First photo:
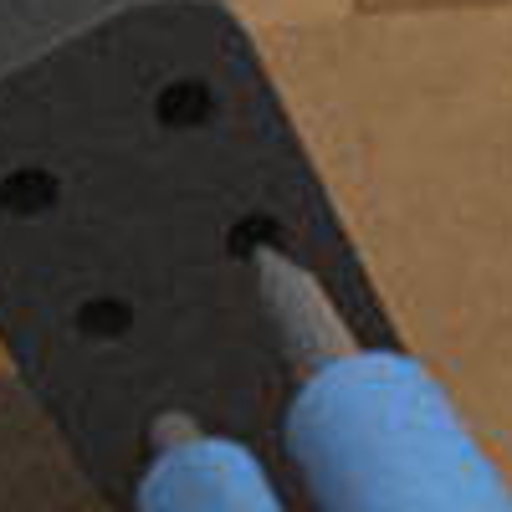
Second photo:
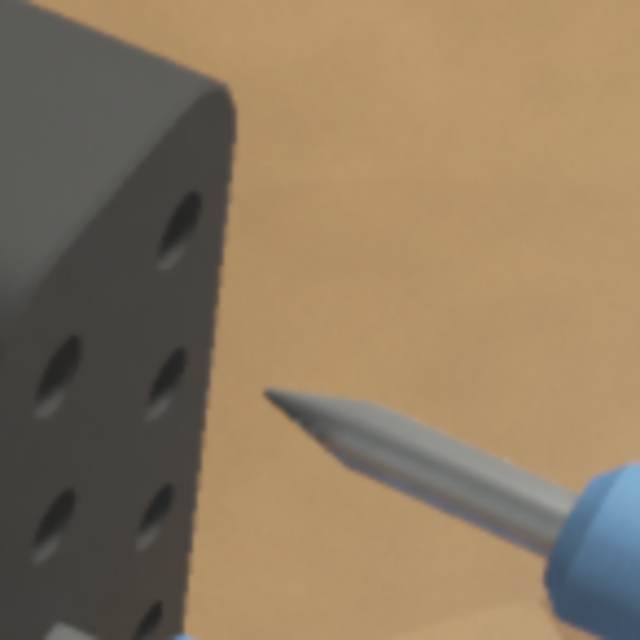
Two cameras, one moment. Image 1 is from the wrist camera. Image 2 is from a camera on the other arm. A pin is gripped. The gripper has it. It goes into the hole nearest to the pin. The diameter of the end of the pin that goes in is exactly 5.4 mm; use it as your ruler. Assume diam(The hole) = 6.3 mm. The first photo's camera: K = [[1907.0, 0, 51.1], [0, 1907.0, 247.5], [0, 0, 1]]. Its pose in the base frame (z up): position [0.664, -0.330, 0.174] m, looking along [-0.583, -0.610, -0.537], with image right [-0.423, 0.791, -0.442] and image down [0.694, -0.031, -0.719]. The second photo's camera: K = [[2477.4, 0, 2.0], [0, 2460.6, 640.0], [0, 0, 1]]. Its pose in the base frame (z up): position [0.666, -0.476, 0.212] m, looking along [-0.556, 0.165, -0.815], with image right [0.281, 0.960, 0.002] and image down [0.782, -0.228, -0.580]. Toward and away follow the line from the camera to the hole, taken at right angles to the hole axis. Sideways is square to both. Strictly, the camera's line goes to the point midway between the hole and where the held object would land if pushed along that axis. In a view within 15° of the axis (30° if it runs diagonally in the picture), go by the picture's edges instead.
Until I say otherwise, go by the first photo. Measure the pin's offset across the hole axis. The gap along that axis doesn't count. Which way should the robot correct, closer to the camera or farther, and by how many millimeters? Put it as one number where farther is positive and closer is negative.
+4.6 mm
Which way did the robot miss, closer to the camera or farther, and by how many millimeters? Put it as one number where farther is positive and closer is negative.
-4.6 mm
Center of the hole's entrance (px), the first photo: [255, 239]
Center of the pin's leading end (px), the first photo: [260, 251]
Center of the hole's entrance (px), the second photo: [166, 383]
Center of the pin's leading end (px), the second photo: [265, 391]
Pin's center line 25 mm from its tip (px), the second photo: [569, 529]
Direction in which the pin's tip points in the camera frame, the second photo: [-0.85, -0.43, 0.31]
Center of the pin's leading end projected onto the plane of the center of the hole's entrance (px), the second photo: [168, 346]
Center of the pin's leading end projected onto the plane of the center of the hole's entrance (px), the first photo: [234, 206]
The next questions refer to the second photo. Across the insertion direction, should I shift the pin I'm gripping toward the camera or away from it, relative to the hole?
I should shift it away from the camera.
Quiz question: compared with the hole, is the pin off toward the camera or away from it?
Toward it
